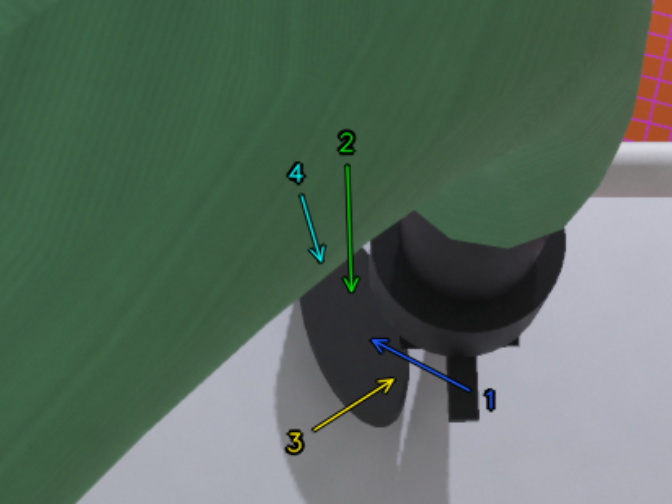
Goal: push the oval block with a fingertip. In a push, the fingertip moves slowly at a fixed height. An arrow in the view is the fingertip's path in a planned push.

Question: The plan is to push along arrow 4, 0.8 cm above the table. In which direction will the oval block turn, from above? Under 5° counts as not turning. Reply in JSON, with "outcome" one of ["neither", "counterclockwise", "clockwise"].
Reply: {"outcome": "neither"}
